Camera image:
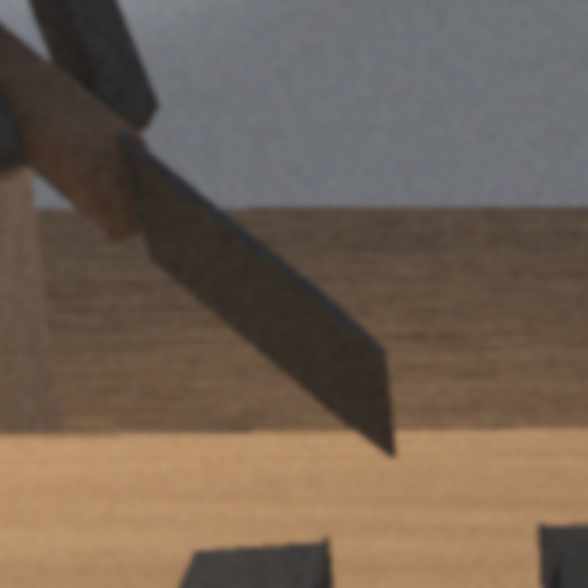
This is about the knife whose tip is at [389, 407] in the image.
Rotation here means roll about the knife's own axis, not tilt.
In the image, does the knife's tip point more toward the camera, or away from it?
Toward

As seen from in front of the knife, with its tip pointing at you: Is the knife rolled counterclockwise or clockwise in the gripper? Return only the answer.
Counterclockwise
